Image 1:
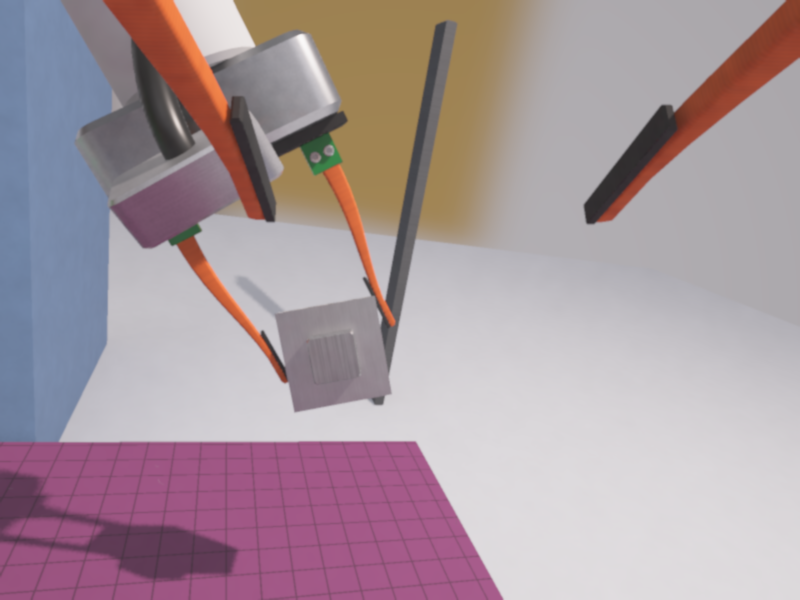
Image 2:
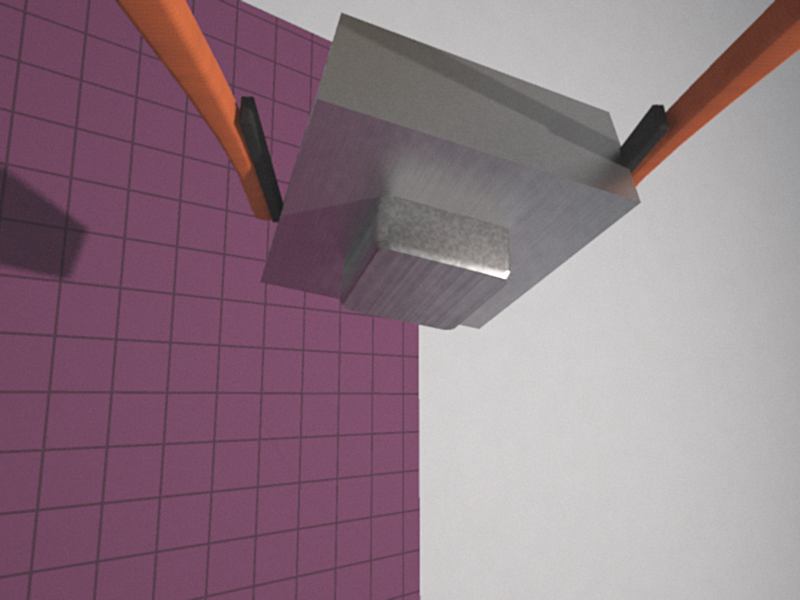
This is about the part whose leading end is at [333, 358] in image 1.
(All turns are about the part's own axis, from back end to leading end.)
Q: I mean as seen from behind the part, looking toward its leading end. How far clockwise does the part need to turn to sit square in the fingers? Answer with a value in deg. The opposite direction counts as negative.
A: 17
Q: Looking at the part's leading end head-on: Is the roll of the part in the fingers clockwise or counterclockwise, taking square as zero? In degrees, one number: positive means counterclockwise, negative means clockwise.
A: -17
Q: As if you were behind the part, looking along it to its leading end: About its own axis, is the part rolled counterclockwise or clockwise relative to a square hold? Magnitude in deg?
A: counterclockwise, 17°
